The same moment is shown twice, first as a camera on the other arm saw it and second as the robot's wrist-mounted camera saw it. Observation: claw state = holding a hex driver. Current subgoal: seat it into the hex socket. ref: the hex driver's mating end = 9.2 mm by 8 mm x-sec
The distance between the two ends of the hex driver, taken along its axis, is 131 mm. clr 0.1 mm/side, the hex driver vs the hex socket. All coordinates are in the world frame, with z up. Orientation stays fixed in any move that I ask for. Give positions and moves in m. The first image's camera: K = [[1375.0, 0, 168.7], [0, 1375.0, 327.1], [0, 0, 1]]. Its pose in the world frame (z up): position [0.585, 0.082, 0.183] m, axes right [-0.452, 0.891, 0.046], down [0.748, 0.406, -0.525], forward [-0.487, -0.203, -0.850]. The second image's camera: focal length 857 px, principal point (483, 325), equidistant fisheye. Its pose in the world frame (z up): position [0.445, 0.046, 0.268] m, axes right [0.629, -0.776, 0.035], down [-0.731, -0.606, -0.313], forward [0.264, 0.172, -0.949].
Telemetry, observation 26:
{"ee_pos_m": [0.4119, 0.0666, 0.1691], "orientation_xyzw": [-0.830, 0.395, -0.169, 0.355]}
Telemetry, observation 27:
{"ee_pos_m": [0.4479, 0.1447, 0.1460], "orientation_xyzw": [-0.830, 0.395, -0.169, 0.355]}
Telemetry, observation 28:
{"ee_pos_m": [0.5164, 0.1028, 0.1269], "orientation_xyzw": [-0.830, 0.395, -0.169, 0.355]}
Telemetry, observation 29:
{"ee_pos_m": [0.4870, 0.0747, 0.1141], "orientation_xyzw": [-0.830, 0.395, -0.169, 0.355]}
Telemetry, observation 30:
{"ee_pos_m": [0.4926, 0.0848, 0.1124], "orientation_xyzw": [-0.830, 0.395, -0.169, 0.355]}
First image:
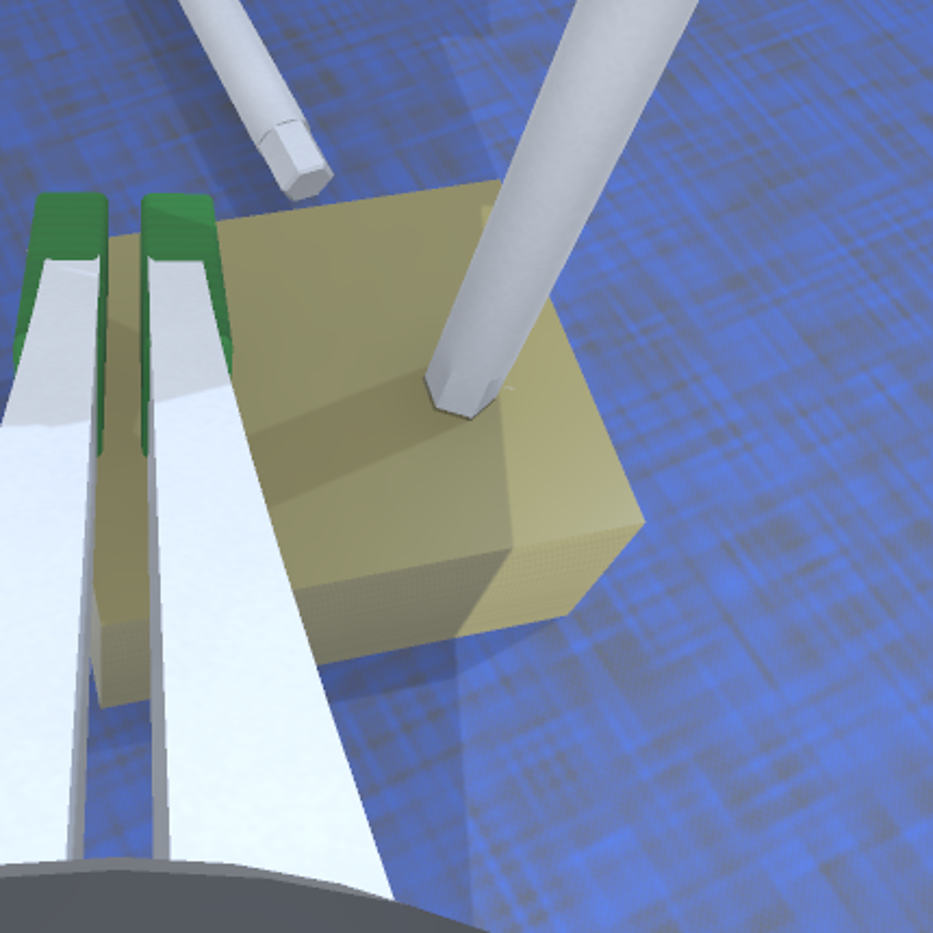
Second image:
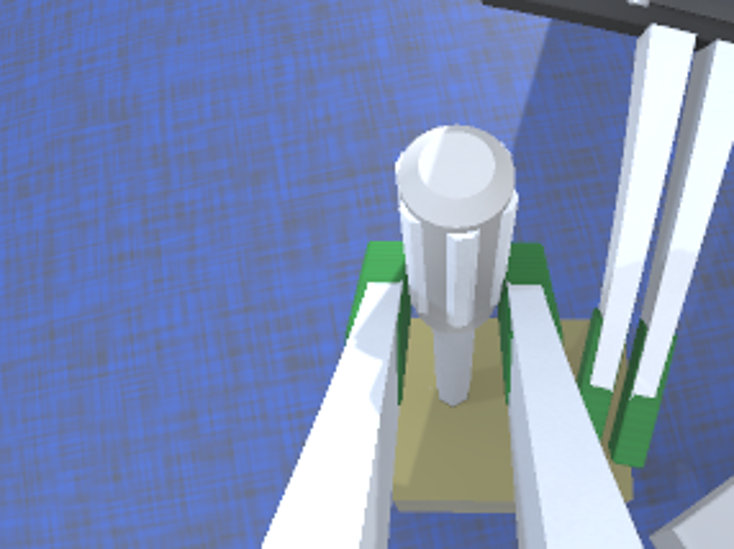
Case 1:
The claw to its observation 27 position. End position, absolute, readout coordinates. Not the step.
[0.4479, 0.1447, 0.1460]

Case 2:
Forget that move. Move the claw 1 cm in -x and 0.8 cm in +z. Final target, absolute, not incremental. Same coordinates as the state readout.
[0.4826, 0.0848, 0.1204]
